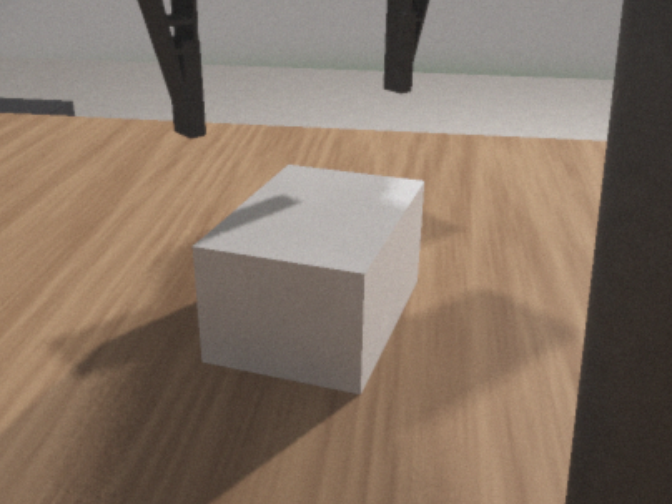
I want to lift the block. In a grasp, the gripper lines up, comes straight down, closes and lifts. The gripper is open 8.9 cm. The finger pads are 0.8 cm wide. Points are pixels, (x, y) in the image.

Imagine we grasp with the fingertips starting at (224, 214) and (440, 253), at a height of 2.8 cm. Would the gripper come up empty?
No.
